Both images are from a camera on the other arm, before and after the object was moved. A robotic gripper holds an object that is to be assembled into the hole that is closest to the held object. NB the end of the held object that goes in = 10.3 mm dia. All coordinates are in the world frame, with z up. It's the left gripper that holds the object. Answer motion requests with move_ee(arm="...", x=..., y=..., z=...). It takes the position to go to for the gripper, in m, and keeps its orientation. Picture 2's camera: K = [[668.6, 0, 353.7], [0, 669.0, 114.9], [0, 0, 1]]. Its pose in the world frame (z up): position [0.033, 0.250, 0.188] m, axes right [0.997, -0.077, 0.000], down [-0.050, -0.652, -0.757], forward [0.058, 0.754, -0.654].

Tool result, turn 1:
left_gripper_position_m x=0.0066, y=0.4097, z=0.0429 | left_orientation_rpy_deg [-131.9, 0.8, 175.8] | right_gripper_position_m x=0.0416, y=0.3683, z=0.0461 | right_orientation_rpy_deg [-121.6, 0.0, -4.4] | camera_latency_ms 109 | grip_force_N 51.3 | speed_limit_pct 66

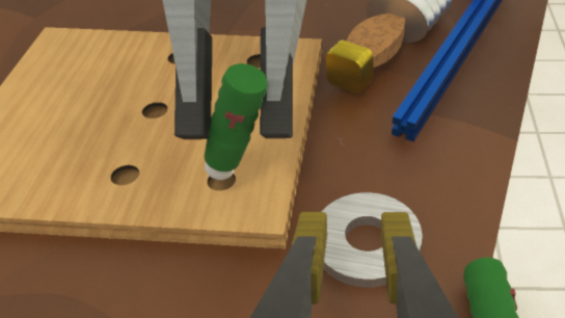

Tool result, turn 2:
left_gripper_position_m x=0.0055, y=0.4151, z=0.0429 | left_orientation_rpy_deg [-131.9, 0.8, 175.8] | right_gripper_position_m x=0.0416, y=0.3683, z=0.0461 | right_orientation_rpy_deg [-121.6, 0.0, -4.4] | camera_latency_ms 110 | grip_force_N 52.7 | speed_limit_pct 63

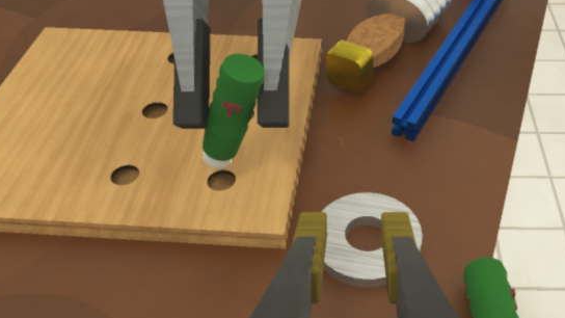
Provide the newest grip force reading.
52.7 N

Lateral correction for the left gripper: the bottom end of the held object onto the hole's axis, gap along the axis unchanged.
move_ee(arm="left", x=0.0050, y=0.4178, z=0.0429)
